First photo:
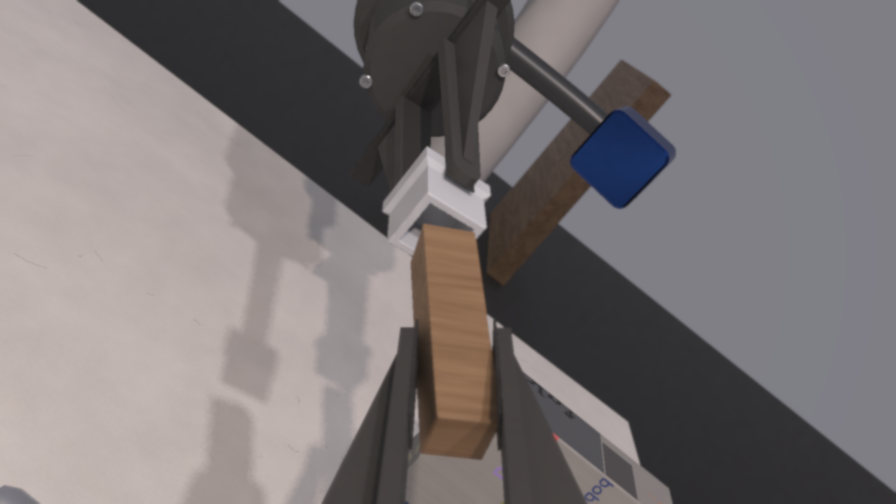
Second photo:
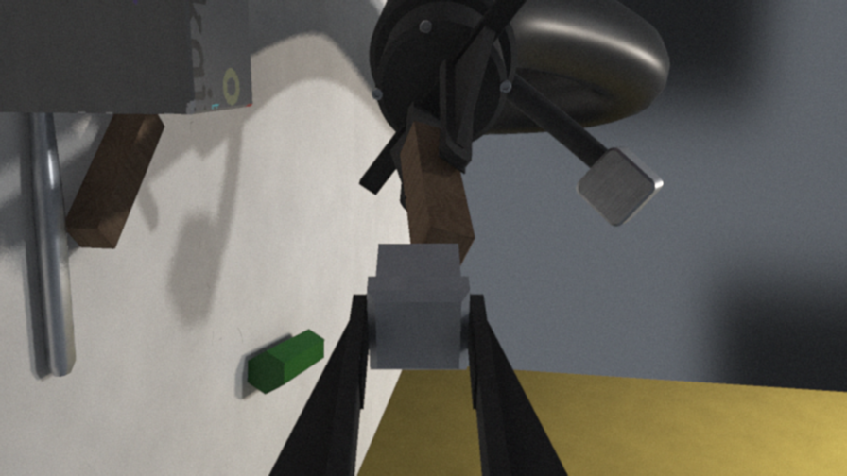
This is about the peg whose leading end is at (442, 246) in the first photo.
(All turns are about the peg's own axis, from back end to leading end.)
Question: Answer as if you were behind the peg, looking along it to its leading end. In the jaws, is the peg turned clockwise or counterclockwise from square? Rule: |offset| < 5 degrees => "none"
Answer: clockwise

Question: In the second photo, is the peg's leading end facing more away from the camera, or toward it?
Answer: toward

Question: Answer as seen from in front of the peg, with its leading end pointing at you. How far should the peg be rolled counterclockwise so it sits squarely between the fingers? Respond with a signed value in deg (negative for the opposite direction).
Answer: -15.7

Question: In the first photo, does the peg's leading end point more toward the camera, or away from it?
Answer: away

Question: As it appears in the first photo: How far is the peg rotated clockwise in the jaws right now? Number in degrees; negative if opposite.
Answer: 15.7
